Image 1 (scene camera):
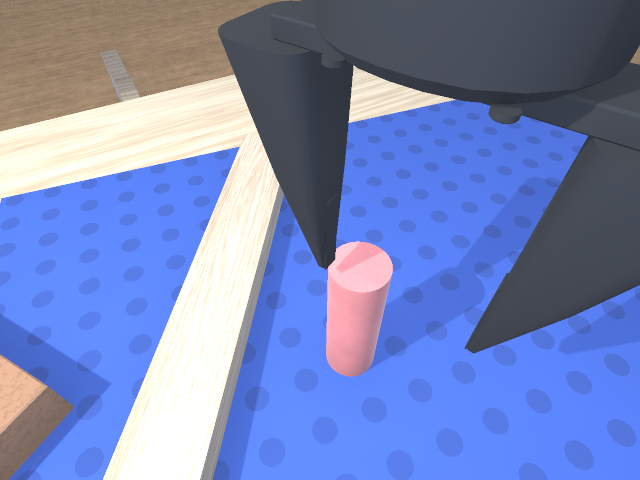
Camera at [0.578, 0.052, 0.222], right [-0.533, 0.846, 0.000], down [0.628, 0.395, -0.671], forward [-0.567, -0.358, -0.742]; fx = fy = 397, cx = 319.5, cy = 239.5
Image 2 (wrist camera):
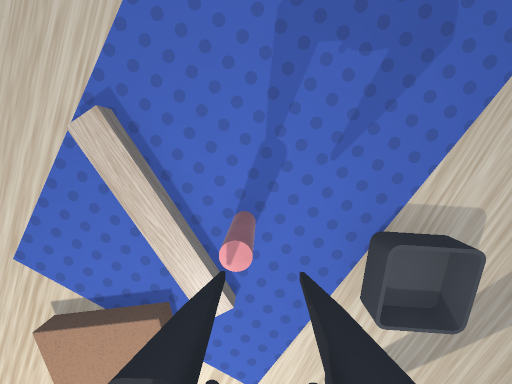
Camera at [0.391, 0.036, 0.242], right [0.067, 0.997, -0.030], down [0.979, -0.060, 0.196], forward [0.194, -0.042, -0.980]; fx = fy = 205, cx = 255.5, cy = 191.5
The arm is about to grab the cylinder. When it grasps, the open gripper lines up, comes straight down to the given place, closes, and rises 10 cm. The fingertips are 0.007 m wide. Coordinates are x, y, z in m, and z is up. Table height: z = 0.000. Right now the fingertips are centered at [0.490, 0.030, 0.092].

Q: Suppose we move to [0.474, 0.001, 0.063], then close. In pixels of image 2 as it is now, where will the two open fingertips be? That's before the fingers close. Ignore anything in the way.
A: [198, 242] and [262, 242]

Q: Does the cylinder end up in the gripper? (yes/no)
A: yes

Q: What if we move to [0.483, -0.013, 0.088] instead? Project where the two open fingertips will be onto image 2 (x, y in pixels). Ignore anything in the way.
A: [174, 266] and [245, 266]

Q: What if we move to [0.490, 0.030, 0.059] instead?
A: [231, 254] and [293, 255]

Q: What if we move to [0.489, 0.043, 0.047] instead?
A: [245, 246] and [304, 247]

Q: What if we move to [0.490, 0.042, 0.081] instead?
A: [241, 266] and [310, 267]

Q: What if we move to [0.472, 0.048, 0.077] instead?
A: [246, 244] and [315, 245]

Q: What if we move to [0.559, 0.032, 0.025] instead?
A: [241, 293] and [292, 294]

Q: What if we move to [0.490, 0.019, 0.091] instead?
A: [211, 274] and [284, 275]

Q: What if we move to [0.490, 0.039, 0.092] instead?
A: [235, 274] and [309, 275]
